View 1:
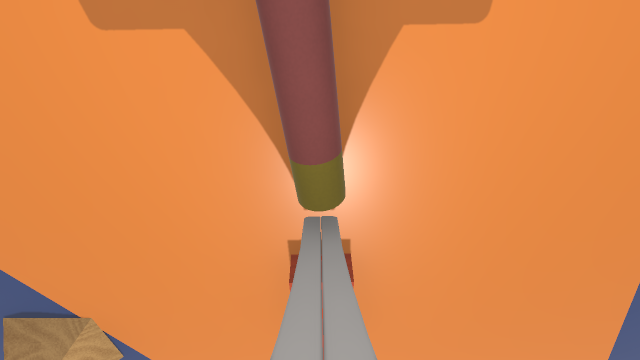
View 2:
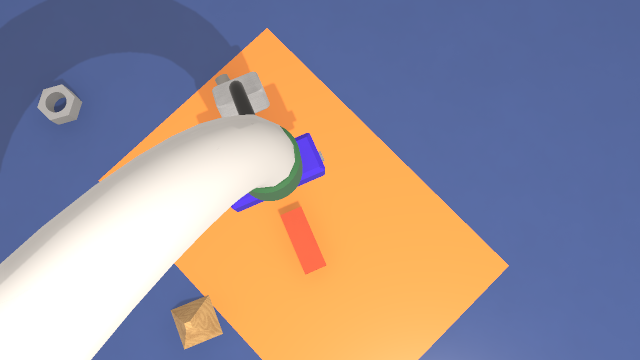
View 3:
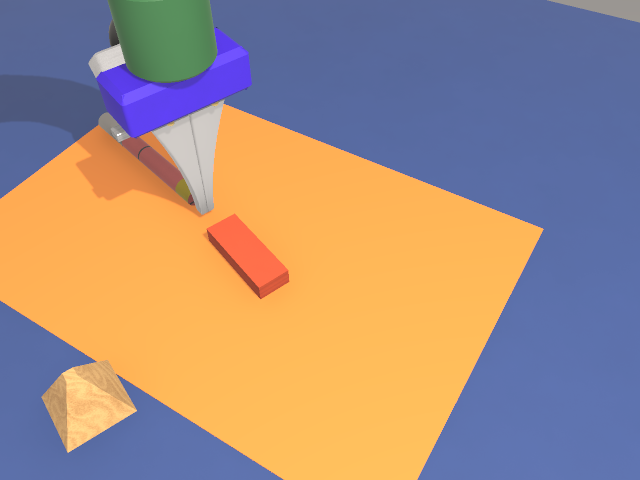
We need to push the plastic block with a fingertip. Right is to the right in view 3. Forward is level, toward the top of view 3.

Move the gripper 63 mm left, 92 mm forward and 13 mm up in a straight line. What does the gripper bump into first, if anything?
The marker
